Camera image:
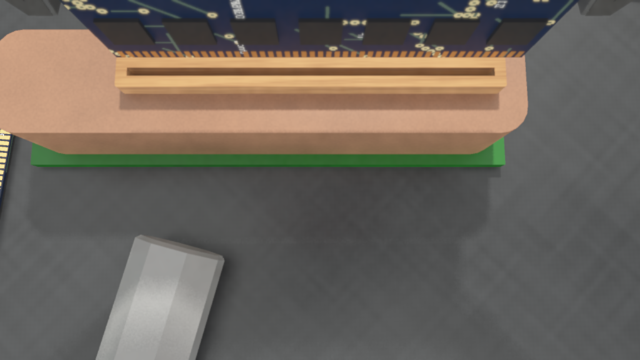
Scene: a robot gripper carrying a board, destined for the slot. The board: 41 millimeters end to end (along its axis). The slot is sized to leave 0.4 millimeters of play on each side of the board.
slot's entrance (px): (310, 71)
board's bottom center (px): (319, 54)
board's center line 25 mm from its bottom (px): (319, 4)
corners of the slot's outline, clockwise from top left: (134, 67), (487, 67), (487, 75), (133, 75)
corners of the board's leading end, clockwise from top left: (128, 51), (510, 51), (510, 57), (127, 57)
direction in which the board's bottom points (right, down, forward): [0.00, 0.15, 0.99]
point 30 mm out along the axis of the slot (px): (308, 20)
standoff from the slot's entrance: 13 mm
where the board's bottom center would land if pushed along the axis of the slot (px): (319, 73)
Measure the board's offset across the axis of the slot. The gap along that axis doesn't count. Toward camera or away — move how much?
1 mm away from the camera.
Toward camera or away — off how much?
1 mm toward the camera.
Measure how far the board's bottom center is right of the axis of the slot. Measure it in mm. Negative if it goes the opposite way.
+2
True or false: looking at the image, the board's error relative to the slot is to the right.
True
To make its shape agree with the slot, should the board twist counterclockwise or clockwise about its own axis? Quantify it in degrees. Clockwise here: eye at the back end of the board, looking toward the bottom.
0.0 degrees
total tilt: 0.0 degrees
